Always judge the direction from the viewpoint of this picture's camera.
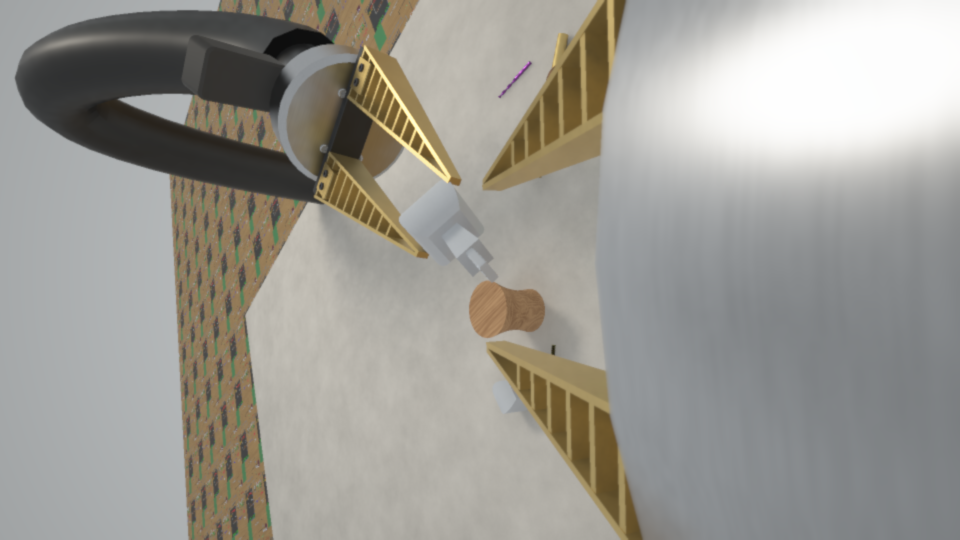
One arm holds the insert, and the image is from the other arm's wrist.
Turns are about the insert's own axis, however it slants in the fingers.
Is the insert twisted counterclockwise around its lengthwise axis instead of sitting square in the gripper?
no
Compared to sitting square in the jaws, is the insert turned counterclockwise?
no
